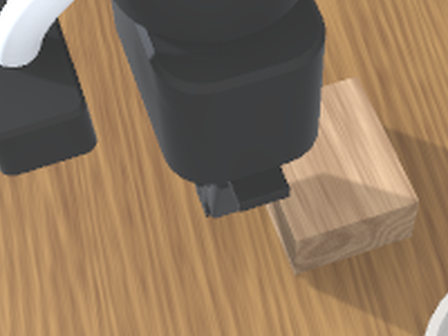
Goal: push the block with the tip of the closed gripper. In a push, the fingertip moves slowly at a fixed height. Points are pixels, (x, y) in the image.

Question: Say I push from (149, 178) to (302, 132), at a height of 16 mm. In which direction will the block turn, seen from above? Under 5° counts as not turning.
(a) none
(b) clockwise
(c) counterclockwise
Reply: b
